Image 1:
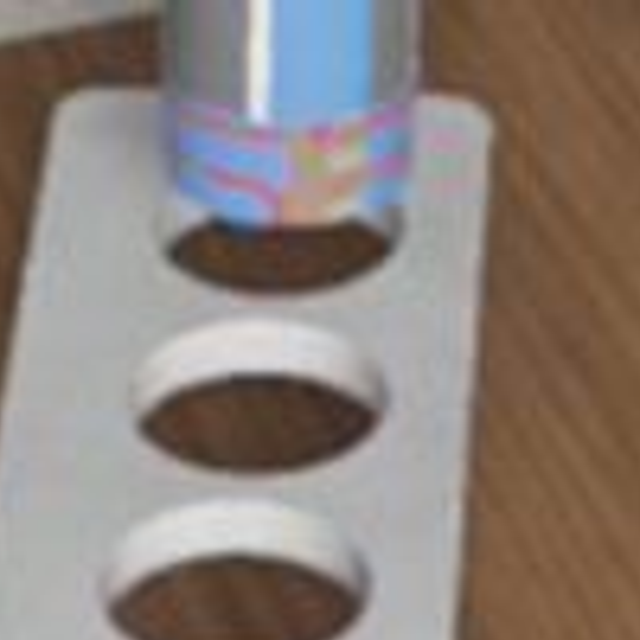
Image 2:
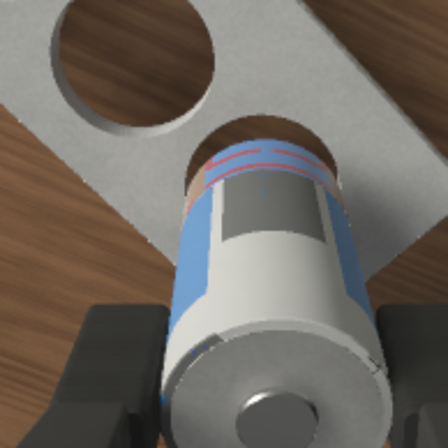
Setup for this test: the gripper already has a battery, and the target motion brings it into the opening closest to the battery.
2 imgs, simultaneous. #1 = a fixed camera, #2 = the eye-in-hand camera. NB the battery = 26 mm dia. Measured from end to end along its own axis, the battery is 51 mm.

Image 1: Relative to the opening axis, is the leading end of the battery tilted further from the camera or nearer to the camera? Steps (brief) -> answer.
Leading end at (286, 165)
10 mm back along its center line: (289, 76)
If it were straight, that would be at (287, 80)
The difference has a component of 3.9 px further from the camera
At about 5.34 px/mm, that's 3.9 / 5.34 = 0.7 mm
Its back end leans asin(0.7 / 10) = 4° that way, so its leading end points nearer to the camera
Final answer: Nearer
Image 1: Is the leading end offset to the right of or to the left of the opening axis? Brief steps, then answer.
Leading end at (286, 165), opening at (278, 224)
Gap along the axis ≈ 6.4 mm
Pushed straight in, it lands at (286, 218)
Its miss has a component of 8.0 px to the right
Scale that way ≈ 9.49 px/mm
Offset = 8.0 / 9.49 = 0.8 mm
Final answer: Right
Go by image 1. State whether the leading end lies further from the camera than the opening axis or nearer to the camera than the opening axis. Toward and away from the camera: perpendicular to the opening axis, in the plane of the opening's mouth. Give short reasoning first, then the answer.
Image 1: leading end at (286, 165), opening at (278, 224)
Image 2: leading end at (264, 212), opening at (262, 189)
Let g be the gap along the axis, d the offset away from image 1's camera, and s the offset to the right in image 1
s ≈ 0.8 mm
In image 1 it looks 6.0 mm out along the axis: 0.83 g + 0.55 d = 6.0
In image 2 it looks 0.4 mm across the axis (right is positive): 0.75 d - 0.66 s = 0.4
Solving: g = 6.4 mm, d = 1.2 mm
Final answer: Further
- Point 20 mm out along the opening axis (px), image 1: (278, 55)
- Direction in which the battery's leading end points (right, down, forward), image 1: [0.01, 0.71, 0.70]
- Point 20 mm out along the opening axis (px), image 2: (260, 239)
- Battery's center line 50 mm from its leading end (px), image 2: (276, 418)
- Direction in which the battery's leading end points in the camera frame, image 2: [-0.03, -0.42, 0.91]
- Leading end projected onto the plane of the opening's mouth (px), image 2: (264, 197)
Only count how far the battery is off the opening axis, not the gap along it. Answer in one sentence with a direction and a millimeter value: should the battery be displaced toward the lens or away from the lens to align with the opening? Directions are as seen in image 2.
It should be displaced 1.5 mm toward the lens.
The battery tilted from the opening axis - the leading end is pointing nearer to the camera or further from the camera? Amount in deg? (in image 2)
Nearer, 4°
